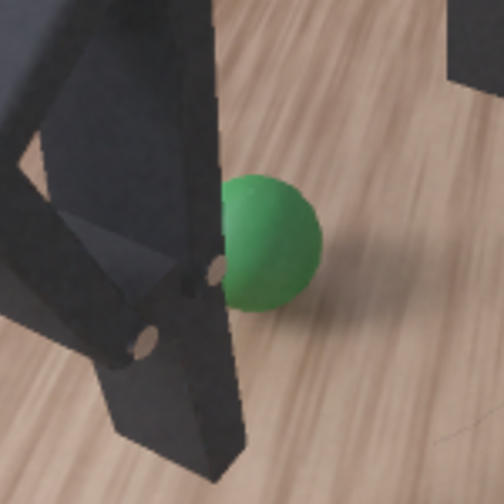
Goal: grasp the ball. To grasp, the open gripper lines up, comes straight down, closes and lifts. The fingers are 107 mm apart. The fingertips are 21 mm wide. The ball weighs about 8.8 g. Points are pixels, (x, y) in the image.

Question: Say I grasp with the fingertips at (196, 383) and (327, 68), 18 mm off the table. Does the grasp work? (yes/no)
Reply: yes
